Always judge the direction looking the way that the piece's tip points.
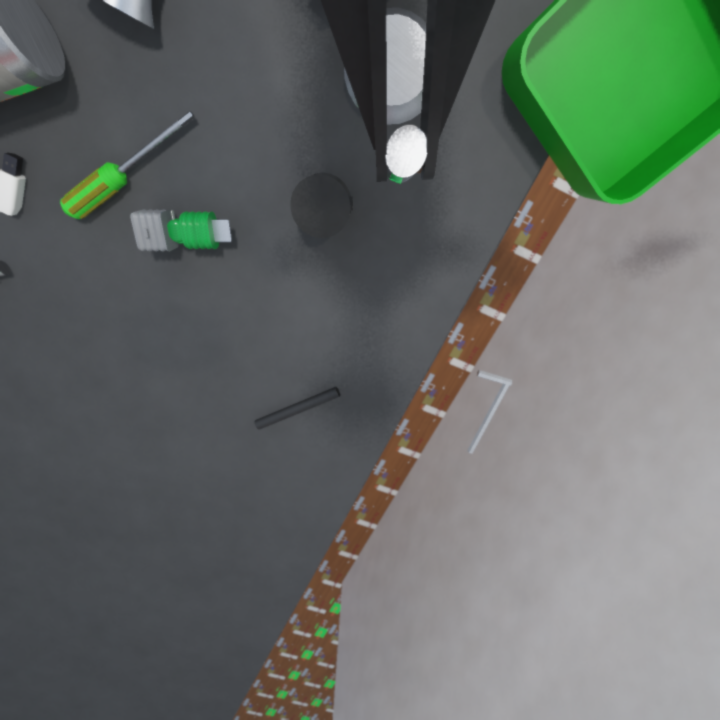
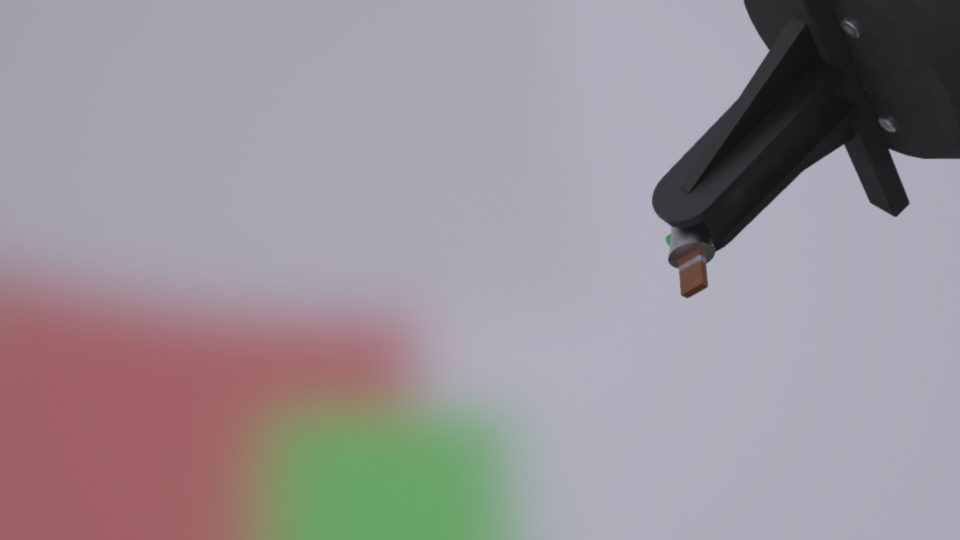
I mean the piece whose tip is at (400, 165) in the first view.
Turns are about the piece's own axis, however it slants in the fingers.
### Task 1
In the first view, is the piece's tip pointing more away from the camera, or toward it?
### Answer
Away
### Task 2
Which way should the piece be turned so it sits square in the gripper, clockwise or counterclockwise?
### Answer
Counterclockwise
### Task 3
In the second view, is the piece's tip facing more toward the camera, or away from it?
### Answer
Toward
